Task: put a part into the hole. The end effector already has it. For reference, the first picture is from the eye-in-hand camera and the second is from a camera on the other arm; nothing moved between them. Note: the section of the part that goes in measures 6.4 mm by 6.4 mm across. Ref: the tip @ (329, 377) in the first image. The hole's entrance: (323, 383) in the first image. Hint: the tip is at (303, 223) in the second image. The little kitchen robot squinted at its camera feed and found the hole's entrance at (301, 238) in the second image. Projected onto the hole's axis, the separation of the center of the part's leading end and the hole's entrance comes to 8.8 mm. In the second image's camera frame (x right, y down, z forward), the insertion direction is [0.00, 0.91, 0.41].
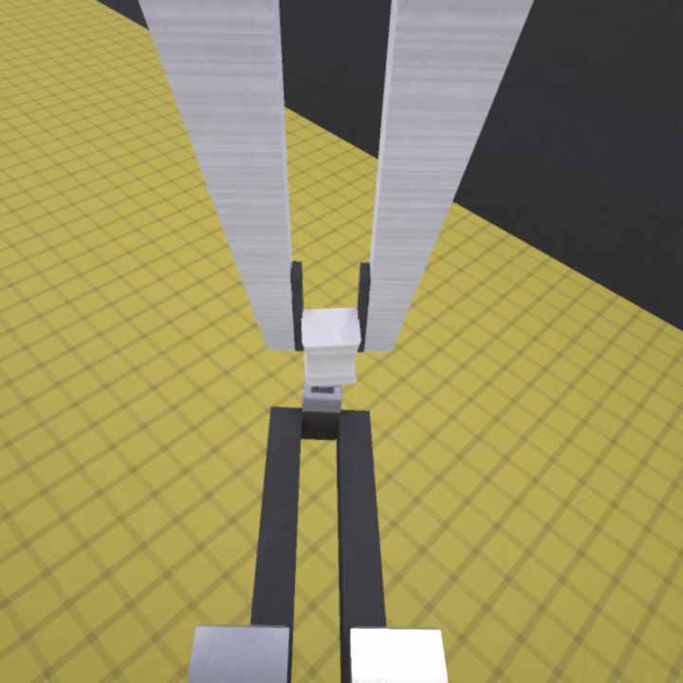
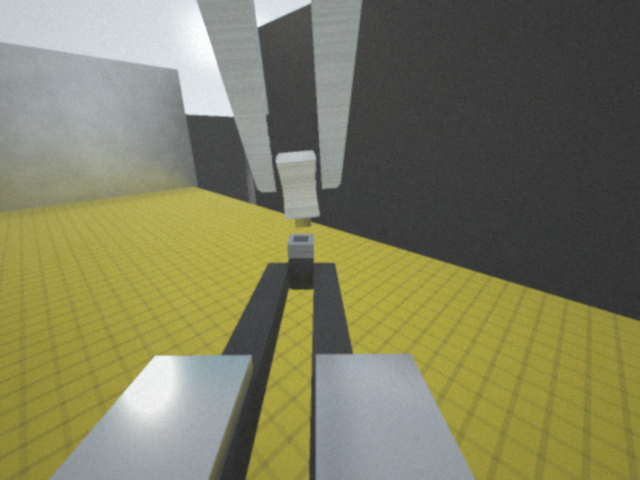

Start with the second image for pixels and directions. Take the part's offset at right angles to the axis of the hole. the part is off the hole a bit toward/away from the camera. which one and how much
toward, 4.2 mm
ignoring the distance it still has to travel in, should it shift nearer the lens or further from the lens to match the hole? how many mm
further from the lens, 4.2 mm
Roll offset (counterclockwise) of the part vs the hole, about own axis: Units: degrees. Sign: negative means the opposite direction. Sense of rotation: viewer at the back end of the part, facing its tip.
4
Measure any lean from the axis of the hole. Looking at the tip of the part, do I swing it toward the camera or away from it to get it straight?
Toward
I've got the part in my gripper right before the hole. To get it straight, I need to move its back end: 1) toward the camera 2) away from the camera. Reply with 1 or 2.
2
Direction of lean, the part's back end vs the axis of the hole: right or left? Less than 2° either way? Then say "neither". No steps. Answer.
Left
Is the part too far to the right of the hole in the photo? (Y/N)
Y
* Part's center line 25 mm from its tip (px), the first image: (330, 333)
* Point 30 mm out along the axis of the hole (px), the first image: (330, 314)
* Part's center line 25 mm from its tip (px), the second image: (296, 165)
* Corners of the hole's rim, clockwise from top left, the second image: (294, 235), (308, 235), (308, 241), (293, 241)
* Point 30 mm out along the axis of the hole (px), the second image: (299, 169)
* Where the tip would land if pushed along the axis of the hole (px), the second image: (303, 242)
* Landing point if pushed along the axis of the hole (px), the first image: (327, 395)
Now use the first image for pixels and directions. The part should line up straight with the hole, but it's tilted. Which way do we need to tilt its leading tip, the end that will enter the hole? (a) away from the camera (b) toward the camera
b
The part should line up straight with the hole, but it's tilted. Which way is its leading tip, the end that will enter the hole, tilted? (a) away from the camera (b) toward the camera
a
